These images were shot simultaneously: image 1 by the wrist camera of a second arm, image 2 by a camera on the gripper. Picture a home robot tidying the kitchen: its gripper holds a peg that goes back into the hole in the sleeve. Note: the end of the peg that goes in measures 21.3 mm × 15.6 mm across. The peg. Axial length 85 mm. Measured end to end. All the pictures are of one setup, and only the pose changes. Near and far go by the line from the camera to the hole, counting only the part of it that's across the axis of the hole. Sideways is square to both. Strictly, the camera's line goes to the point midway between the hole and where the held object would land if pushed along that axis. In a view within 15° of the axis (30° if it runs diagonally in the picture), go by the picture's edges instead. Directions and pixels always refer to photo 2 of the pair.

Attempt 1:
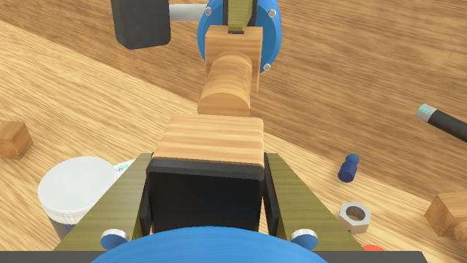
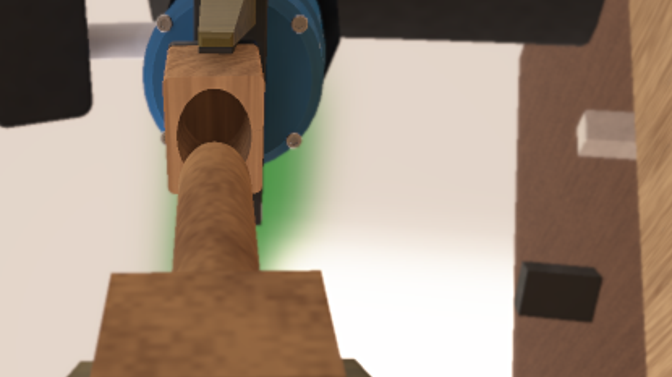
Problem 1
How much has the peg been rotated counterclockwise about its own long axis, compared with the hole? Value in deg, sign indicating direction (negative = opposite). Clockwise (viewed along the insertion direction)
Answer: 0.0
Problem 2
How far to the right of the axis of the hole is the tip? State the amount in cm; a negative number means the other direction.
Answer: 0.00
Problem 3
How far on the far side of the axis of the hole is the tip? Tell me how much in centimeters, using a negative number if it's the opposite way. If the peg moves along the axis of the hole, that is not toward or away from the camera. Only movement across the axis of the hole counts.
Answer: 0.00
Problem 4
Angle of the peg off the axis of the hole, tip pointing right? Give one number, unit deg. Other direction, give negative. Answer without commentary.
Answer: 0.0
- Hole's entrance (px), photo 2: (214, 137)
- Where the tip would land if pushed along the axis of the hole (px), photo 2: (214, 137)

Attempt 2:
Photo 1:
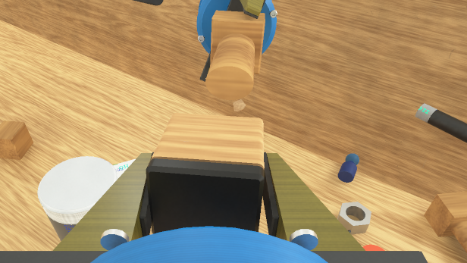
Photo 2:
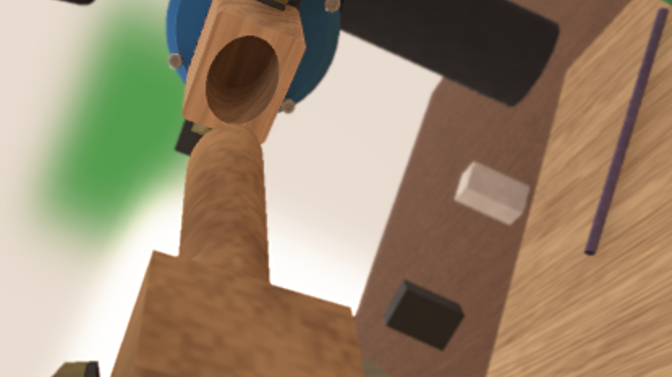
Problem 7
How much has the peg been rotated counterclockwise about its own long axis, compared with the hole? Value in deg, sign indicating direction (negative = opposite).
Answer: 1.2
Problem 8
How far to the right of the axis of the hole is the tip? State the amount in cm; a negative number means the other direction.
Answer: -0.41
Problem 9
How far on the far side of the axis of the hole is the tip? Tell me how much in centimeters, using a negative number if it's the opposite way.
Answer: -0.06
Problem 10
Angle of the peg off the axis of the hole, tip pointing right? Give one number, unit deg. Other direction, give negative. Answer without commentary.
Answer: 0.0
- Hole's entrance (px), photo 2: (242, 81)
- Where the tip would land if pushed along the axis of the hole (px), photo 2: (226, 79)

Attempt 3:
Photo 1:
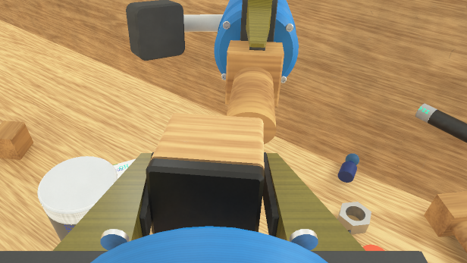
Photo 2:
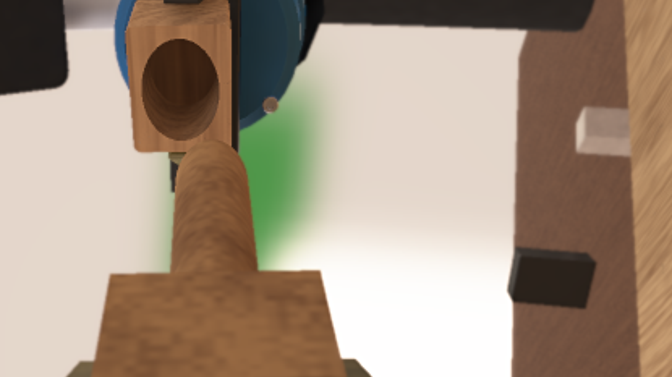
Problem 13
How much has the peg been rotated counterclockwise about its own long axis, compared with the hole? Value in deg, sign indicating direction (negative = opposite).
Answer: 0.0
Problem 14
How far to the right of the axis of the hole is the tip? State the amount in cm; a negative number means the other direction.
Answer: 0.79
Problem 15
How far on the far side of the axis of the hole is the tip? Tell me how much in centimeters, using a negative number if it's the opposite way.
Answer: 1.08
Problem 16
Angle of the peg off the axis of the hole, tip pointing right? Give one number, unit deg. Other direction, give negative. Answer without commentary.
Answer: -0.5
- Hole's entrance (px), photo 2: (180, 91)
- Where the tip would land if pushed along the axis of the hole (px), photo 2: (211, 137)

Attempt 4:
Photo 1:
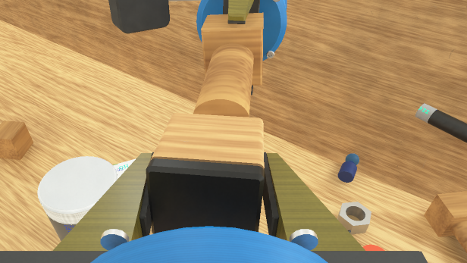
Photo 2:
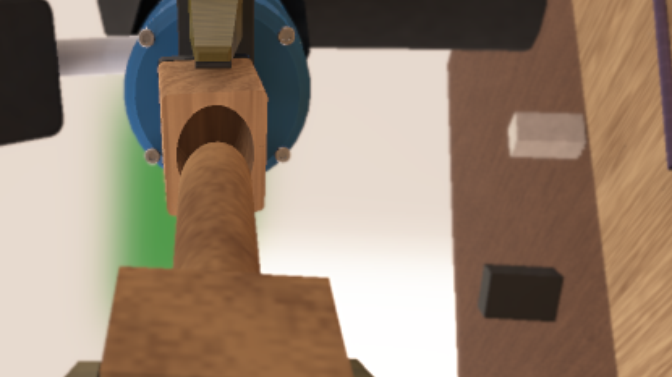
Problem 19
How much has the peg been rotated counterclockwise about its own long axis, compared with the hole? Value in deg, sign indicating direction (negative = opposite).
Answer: -4.5
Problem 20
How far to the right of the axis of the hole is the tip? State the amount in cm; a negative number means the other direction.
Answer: -0.17
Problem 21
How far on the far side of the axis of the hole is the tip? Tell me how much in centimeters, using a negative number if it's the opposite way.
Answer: -0.06
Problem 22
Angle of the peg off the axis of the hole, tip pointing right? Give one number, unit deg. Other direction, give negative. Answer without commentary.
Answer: 4.8
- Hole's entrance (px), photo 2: (215, 155)
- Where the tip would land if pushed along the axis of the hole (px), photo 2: (207, 155)

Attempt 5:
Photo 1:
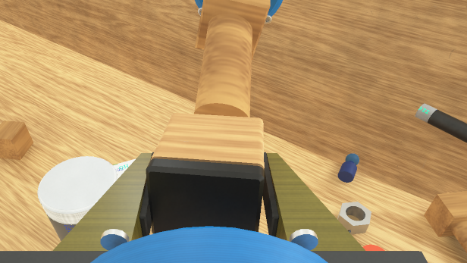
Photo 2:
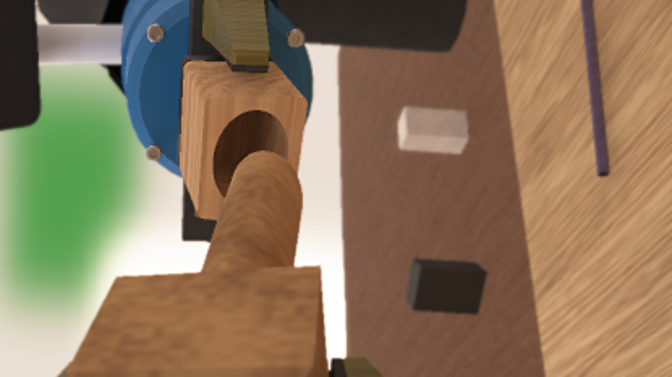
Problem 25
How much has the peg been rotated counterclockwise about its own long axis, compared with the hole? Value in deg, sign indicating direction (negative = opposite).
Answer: 11.9
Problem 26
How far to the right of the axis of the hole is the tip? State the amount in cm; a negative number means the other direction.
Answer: -0.13
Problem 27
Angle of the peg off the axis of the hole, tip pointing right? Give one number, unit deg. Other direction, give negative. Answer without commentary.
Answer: 16.0
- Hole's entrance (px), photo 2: (251, 160)
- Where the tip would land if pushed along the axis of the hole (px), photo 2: (245, 161)

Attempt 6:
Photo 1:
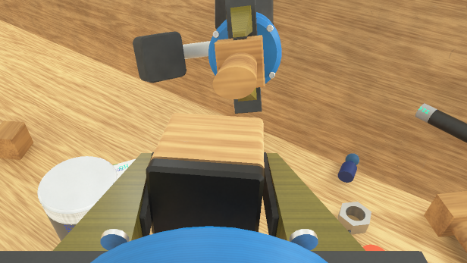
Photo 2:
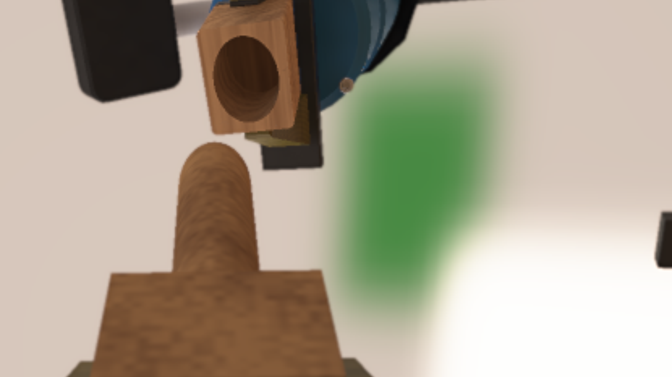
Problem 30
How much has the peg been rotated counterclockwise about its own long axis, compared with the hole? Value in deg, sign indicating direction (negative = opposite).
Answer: -8.3
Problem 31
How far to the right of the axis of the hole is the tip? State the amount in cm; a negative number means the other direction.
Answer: 0.22
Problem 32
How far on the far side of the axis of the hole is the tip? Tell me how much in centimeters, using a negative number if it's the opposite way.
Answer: 0.18
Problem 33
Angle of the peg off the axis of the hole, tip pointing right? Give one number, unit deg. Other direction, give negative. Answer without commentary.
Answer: -8.5
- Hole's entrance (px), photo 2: (246, 80)
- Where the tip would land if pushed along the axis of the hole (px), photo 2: (251, 89)
